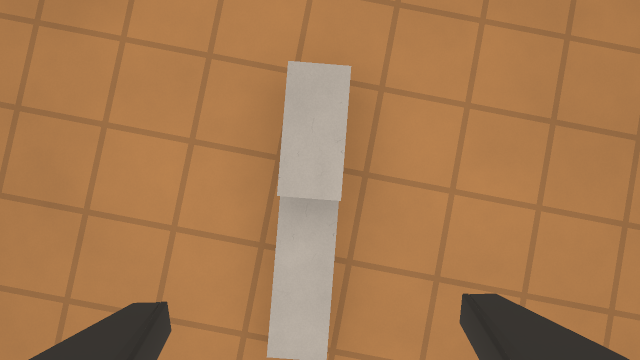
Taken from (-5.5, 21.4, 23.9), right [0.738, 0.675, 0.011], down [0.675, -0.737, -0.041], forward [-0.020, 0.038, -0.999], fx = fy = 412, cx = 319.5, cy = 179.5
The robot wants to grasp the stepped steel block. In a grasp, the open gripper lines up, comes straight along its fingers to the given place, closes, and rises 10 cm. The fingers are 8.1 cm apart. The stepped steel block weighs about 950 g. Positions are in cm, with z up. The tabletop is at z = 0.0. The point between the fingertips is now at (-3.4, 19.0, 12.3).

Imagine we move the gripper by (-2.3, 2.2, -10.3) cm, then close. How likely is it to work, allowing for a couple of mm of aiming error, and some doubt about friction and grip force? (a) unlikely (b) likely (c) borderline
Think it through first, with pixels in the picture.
Open fingertips: (235, 198) and (387, 195)
Their height above the table: 2.0 cm
Way in: clear.
The fingers overlap it by 1.5 cm from their tips.
Width at the pads: 3.1 cm
Once gripped, the pads press on it head-on.
Weight: about 950 g
Center of mass: (310, 189)
The pads can hold that.
Answer: b

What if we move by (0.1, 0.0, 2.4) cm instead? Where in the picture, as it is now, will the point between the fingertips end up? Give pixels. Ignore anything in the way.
(320, 346)
